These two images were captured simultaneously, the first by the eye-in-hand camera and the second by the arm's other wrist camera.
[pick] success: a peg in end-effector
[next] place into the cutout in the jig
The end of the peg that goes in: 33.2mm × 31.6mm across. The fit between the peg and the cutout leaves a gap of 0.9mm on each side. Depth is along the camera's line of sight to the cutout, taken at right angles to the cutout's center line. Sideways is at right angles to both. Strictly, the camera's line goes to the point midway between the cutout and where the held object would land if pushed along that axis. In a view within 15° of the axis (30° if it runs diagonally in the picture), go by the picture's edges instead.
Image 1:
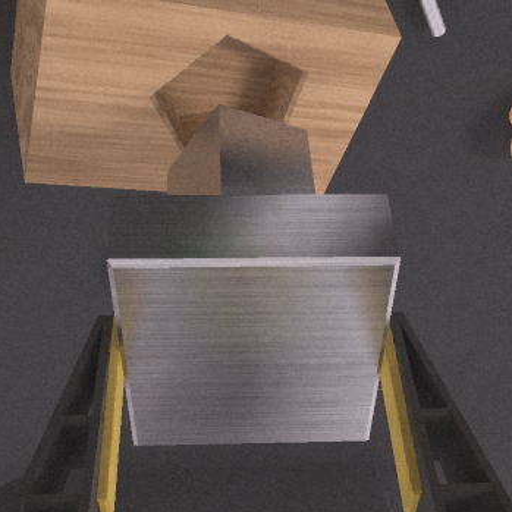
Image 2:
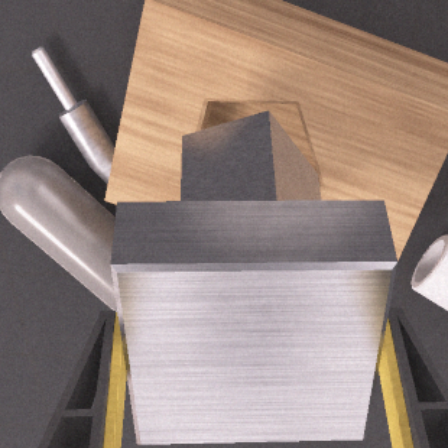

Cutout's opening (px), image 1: [230, 105]
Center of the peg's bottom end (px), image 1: [243, 169]
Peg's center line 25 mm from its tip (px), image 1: [247, 237]
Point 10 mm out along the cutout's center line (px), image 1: [239, 135]
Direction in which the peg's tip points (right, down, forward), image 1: [-0.05, -0.77, 0.64]
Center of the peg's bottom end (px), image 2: [244, 174]
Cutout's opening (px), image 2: [252, 163]
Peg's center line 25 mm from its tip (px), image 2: [247, 241]
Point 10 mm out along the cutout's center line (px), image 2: [246, 179]
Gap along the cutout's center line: 16.7 mm
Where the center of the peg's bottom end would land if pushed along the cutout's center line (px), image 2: [254, 147]
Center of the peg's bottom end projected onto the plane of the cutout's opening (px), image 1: [229, 119]
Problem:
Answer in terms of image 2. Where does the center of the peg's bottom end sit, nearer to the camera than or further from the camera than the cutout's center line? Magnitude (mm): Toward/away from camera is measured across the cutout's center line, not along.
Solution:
Nearer, 4.0 mm
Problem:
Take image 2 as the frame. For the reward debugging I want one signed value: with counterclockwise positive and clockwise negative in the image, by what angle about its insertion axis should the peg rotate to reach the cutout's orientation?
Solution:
-15°
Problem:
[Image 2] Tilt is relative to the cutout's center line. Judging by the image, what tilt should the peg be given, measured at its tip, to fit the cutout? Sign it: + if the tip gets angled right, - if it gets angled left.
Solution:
14°
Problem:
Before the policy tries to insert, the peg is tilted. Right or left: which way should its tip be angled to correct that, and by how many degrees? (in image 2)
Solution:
Right, 14 degrees
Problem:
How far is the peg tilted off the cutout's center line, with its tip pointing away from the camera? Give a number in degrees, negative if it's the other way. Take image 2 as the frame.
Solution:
-7
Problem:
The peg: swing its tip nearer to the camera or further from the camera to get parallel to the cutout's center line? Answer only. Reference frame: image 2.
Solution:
Further
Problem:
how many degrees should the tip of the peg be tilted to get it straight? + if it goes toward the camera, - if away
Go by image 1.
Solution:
+14°
